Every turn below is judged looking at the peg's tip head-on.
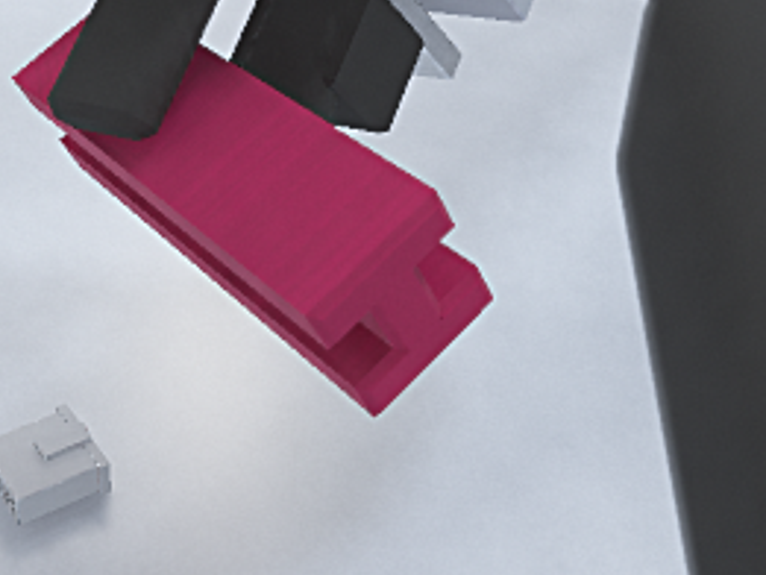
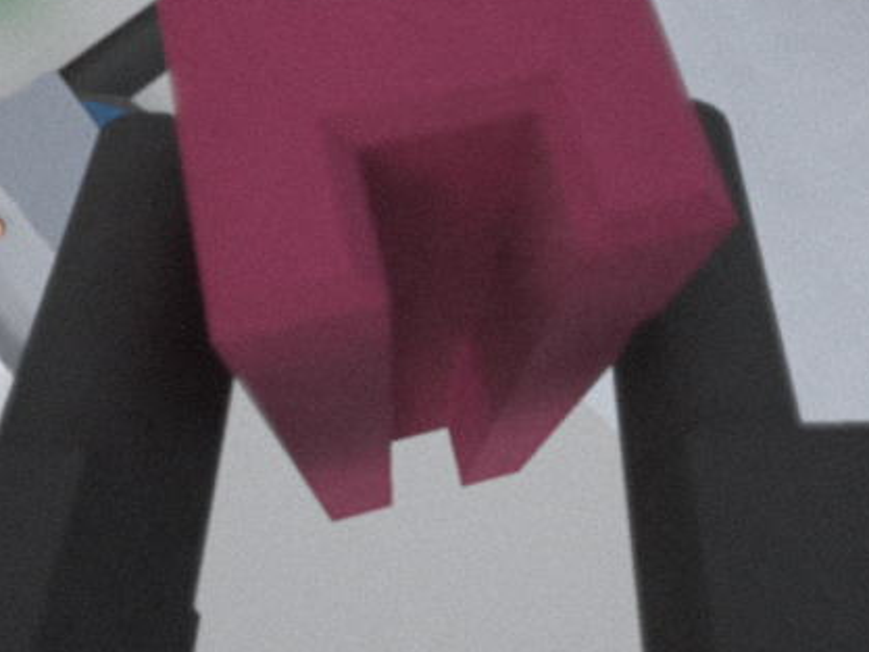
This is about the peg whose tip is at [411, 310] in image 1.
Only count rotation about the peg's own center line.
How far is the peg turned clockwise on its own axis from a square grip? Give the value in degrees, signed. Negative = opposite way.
14
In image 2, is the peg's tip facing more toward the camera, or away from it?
away
